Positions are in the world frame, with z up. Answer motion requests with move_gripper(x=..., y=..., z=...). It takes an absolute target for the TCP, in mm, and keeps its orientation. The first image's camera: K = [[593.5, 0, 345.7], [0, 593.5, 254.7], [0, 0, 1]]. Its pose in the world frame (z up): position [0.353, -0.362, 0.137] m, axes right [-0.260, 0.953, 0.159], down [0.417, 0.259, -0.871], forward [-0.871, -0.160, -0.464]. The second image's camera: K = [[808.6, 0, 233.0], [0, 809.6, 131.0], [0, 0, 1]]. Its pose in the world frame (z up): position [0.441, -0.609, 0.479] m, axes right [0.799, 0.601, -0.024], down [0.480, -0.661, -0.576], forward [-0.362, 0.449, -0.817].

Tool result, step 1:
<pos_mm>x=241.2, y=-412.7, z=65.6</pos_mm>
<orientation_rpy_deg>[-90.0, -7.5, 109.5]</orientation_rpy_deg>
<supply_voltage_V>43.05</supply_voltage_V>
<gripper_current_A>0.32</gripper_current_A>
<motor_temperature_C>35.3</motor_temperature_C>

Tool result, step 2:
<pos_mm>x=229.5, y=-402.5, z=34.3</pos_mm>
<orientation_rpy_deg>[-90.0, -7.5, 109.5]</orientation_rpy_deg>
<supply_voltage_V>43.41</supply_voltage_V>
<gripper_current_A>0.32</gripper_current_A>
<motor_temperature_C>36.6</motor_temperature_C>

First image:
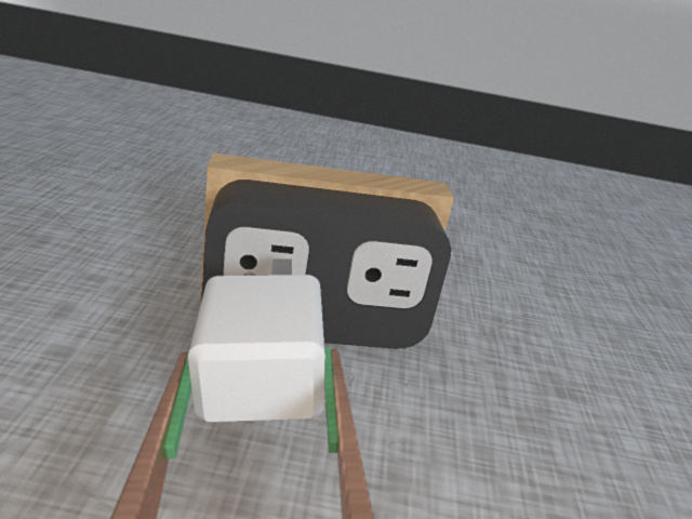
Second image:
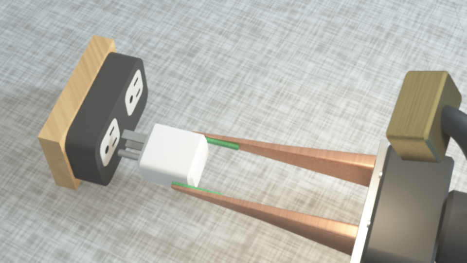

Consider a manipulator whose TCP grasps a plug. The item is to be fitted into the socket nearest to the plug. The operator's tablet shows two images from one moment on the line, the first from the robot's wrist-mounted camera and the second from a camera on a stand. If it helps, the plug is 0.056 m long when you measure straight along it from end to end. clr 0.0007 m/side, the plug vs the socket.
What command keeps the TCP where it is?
move_gripper(x=229.5, y=-402.5, z=34.3)
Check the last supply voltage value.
43.41 V
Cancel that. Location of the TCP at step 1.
x=241.2, y=-412.7, z=65.6
